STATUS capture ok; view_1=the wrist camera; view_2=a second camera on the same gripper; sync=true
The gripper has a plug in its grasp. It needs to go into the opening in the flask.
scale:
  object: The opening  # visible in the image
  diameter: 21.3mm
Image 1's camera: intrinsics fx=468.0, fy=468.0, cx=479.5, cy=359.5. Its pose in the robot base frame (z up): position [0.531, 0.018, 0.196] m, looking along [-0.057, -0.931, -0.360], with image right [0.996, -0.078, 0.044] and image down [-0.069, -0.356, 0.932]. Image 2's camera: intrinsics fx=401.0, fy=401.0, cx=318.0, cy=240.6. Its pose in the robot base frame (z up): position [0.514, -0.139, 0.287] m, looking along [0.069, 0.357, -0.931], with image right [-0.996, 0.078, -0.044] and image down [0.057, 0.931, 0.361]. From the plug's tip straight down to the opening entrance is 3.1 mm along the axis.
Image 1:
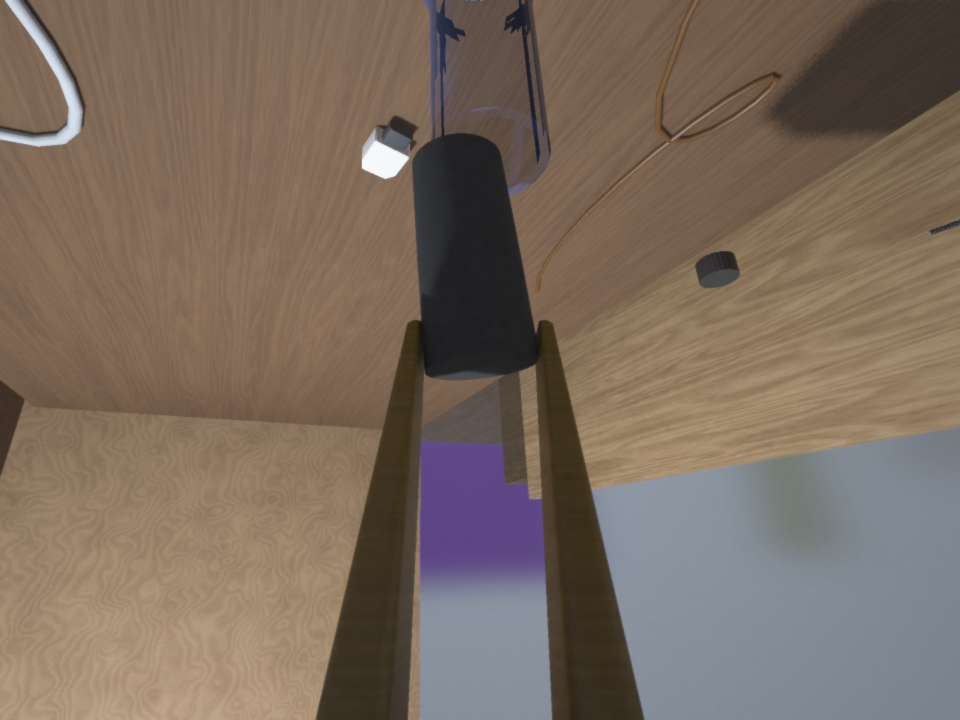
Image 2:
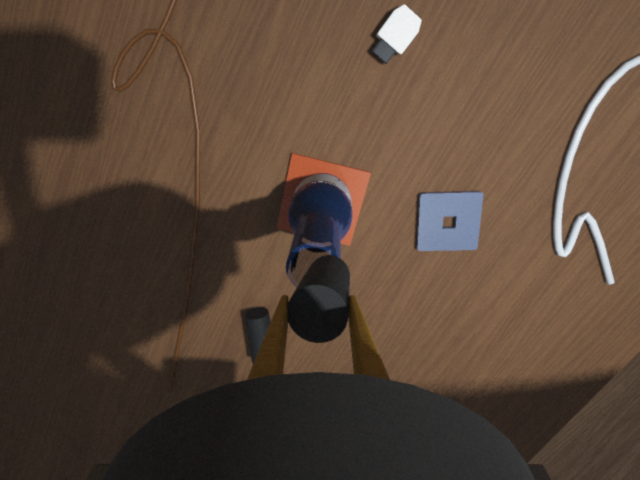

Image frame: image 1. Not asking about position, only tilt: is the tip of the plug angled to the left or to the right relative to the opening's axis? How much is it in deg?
Left, 4°
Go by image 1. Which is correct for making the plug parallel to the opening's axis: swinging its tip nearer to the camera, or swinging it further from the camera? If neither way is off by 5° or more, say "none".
Further
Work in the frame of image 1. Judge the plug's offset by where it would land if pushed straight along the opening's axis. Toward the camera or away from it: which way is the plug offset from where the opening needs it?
Toward
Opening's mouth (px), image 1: [490, 158]
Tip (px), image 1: [457, 165]
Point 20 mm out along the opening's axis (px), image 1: [496, 235]
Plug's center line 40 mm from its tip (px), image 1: [480, 346]
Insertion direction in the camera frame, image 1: [-0.04, -0.93, 0.36]
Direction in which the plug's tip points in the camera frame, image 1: [-0.12, -0.97, 0.23]
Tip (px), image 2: [329, 275]
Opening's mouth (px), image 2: [313, 268]
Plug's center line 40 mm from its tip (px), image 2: [318, 309]
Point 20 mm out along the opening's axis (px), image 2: [310, 289]
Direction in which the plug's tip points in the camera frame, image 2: [0.12, -0.23, 0.96]
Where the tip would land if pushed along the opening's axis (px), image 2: [329, 272]
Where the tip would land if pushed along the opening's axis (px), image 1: [456, 153]
